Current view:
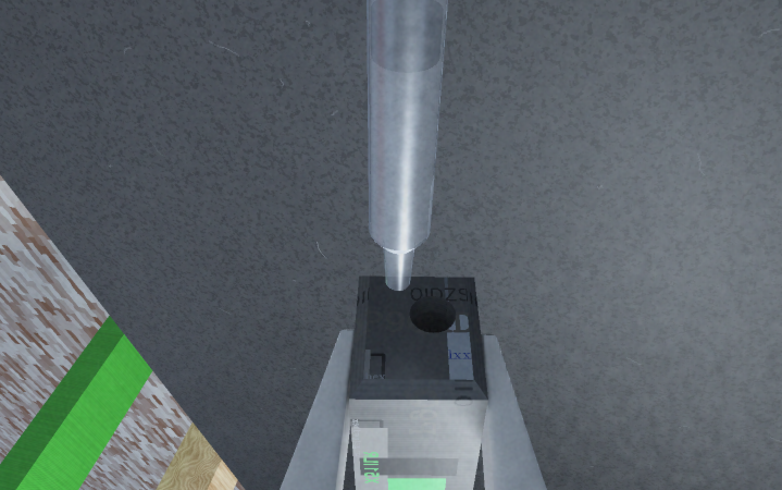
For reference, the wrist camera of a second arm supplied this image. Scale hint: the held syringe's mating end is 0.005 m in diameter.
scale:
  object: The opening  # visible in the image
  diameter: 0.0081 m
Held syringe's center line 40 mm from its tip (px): [405, 65]
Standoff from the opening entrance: 9.1 mm
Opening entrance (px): [432, 313]
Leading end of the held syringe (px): [397, 281]
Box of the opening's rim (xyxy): [409, 296, 455, 332]
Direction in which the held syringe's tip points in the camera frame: [-0.03, 0.77, 0.64]
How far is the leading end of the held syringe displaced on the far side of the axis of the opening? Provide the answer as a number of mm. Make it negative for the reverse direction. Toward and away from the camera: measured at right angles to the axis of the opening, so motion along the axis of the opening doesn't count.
-1.0
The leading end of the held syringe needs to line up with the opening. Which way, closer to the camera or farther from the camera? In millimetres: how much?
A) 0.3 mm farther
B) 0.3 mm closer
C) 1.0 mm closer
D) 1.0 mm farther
D
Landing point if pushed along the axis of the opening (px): [397, 316]
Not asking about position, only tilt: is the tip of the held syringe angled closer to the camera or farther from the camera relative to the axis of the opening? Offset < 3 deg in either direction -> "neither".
neither
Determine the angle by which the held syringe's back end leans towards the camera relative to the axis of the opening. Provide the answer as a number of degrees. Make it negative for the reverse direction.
1
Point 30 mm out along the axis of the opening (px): [441, 179]
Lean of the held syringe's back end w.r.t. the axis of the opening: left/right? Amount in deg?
Right, 1 deg
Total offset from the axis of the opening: 6.2 mm
